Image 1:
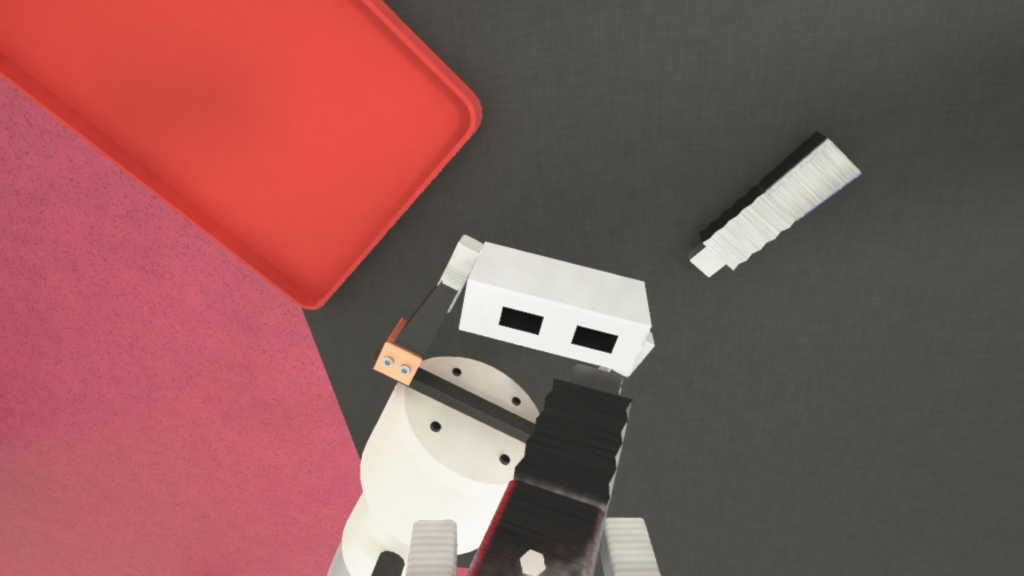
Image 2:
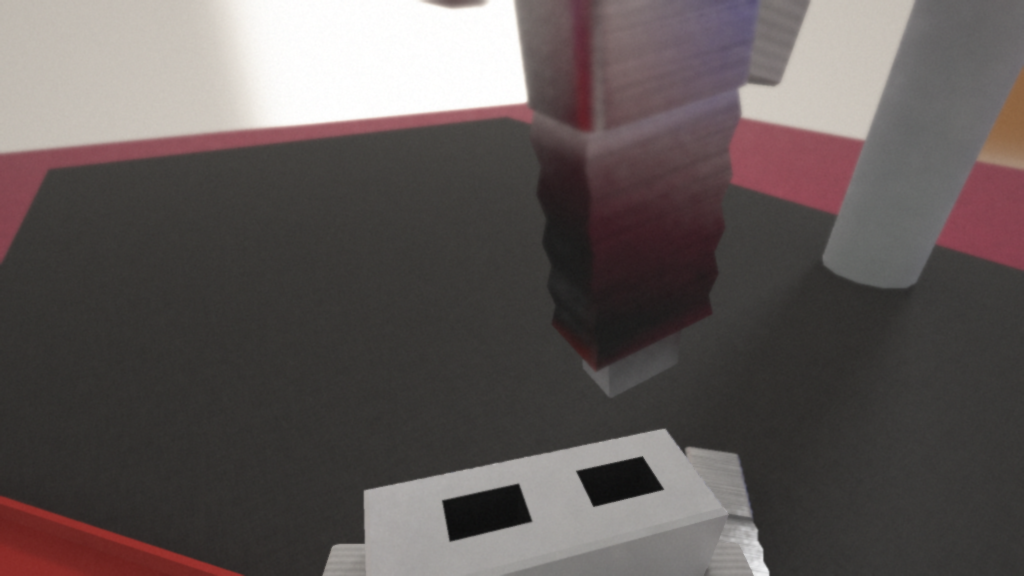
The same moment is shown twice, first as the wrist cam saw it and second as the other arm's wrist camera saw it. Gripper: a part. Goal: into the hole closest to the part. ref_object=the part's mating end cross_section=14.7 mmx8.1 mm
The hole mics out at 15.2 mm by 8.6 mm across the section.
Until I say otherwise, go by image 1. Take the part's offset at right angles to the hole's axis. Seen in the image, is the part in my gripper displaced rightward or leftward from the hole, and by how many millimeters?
Rightward, 1 mm
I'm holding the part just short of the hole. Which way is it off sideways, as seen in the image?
Right.
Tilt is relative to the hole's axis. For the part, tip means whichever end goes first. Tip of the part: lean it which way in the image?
Left
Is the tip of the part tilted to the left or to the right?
The tip is tilted to the right.
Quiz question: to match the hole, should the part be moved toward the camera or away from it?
Away from it
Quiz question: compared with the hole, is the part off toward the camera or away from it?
Toward it
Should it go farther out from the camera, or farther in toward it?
Farther out from the camera, 4 mm.
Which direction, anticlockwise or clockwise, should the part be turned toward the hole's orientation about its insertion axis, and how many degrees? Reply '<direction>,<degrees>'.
clockwise,10
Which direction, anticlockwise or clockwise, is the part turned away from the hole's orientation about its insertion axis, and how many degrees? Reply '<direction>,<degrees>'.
anticlockwise,10
